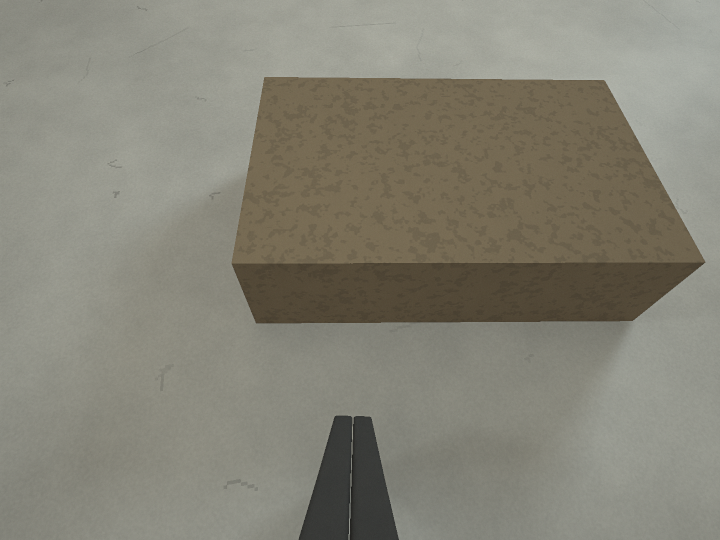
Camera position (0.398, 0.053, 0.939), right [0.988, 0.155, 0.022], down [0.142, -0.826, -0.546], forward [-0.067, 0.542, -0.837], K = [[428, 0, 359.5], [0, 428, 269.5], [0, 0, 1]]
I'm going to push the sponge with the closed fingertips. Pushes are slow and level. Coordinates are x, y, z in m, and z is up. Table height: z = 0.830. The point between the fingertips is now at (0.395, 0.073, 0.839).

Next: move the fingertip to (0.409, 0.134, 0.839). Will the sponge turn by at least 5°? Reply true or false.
false

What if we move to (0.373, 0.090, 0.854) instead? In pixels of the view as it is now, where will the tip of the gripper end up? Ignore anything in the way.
(266, 330)

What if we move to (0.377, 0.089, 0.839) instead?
(291, 362)

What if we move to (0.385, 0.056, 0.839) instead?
(292, 520)
